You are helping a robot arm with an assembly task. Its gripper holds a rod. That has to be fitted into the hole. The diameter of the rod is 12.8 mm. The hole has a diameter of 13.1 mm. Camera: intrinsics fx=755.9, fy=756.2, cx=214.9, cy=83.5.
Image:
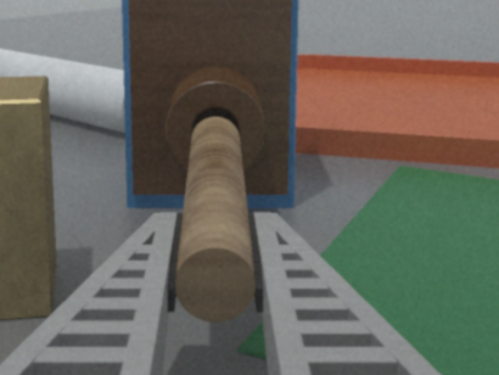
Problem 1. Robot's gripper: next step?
It's lined up and straight, so slide it straight in.
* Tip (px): [215, 140]
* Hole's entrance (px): [215, 131]
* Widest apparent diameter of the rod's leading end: 48 px
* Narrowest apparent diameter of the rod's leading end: 46 px
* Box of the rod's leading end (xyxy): [191, 117, 239, 163]
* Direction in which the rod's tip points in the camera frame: [0.00, -0.20, 0.98]
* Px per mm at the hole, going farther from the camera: 3.5
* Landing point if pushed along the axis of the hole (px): [215, 131]
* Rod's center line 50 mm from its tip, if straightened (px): [215, 208]
